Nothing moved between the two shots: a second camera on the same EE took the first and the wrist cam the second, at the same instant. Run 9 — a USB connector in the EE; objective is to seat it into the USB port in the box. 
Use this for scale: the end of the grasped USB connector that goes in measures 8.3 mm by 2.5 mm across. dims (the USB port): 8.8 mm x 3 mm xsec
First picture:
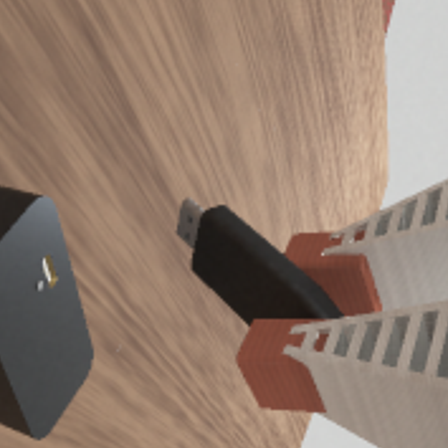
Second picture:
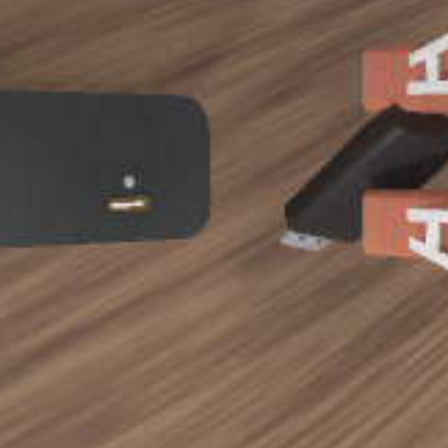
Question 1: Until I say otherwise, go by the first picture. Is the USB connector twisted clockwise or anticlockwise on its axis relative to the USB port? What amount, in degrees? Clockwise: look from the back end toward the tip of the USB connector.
14.4° clockwise
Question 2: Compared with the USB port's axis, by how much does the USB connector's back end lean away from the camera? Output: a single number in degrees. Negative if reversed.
-17.9
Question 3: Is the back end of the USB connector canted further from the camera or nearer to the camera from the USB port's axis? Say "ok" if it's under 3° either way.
nearer
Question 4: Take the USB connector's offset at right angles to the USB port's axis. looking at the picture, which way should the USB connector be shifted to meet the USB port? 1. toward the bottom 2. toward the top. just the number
1
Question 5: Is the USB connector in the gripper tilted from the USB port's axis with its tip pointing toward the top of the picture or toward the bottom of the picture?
up
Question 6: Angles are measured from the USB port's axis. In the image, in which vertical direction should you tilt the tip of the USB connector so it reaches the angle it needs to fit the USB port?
Down
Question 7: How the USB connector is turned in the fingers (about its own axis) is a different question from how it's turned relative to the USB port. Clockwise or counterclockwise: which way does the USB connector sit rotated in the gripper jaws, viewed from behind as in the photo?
Clockwise
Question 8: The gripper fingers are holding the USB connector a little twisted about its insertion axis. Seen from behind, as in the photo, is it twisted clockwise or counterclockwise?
Clockwise
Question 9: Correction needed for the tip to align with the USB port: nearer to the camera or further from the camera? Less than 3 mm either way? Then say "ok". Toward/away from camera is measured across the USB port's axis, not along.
further
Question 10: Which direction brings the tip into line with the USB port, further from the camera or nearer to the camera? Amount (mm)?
10 mm further
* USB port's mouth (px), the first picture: [49, 271]
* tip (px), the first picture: [183, 216]
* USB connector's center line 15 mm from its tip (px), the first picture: [235, 263]
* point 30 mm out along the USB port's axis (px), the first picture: [179, 310]
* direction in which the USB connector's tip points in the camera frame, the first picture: [-0.51, -0.61, 0.61]
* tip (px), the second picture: [300, 241]
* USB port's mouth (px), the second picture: [128, 204]
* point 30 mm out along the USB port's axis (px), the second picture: [208, 208]
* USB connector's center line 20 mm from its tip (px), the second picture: [362, 185]
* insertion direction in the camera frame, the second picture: [-0.46, 0.04, 0.89]
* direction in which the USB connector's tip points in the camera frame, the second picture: [-0.35, 0.51, 0.78]
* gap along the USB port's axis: 29 mm
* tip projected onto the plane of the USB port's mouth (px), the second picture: [212, 233]
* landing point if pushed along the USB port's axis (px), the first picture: [47, 184]
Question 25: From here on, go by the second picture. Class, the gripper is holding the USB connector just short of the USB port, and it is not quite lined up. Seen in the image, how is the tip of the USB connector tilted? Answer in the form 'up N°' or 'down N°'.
down 28.1°
